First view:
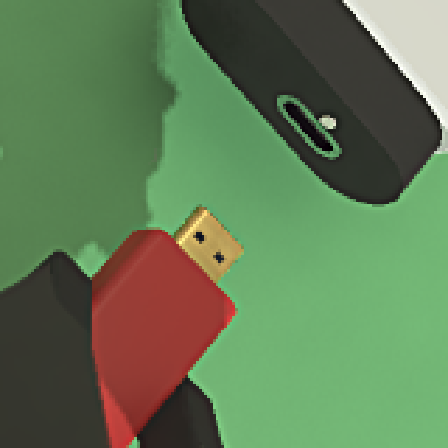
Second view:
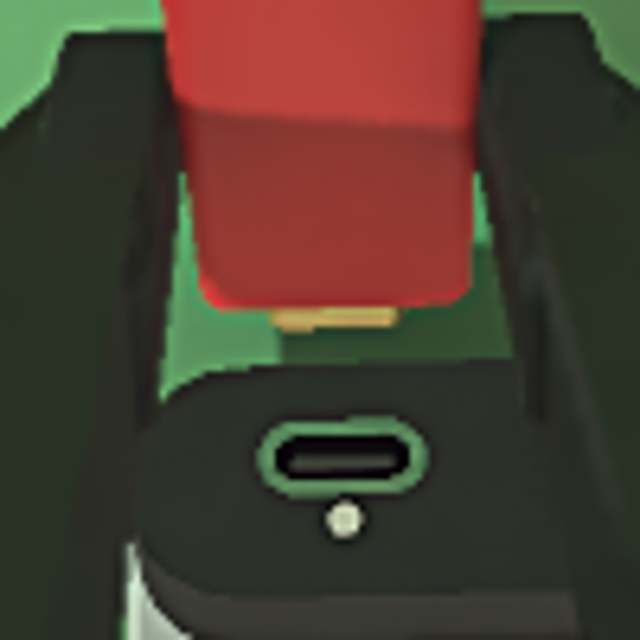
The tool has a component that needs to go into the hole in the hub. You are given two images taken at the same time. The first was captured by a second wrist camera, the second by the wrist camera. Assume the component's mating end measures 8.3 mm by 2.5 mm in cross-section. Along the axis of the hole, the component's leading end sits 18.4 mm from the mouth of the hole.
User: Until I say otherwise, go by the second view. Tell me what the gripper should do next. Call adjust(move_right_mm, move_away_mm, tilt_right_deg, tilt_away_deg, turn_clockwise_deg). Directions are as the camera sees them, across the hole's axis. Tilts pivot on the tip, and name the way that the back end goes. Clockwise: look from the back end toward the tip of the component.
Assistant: adjust(0.0, -0.1, 0, 0, 0)
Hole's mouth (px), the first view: [308, 126]
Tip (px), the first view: [221, 228]
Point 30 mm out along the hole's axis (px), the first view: [163, 296]
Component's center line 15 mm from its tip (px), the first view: [145, 317]
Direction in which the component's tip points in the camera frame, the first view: [0.65, -0.72, 0.24]
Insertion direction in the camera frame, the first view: [0.65, -0.72, 0.24]
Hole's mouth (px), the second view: [342, 457]
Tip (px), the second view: [335, 310]
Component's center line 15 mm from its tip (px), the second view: [329, 167]
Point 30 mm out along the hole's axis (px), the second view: [331, 203]
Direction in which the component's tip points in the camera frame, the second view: [0.07, 0.67, 0.73]
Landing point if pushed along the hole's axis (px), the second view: [342, 455]
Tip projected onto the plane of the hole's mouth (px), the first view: [307, 127]
